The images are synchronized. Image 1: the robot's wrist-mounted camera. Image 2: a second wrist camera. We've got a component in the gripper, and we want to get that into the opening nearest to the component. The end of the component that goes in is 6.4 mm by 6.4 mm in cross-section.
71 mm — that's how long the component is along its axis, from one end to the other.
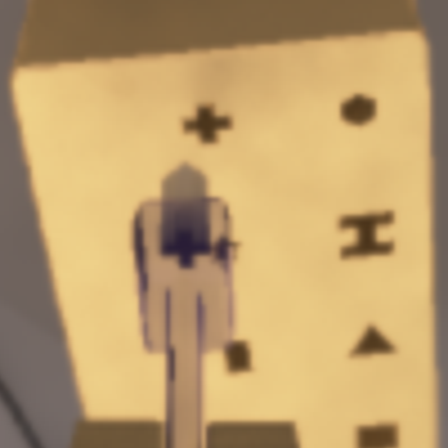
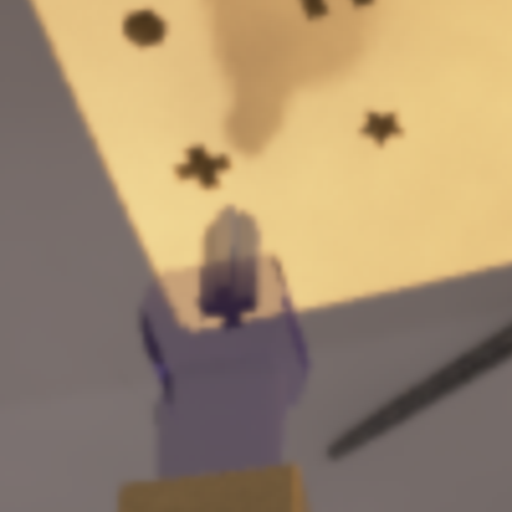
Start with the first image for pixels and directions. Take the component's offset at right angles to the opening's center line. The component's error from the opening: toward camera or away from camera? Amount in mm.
Away from camera, 3.6 mm.
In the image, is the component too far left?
Yes
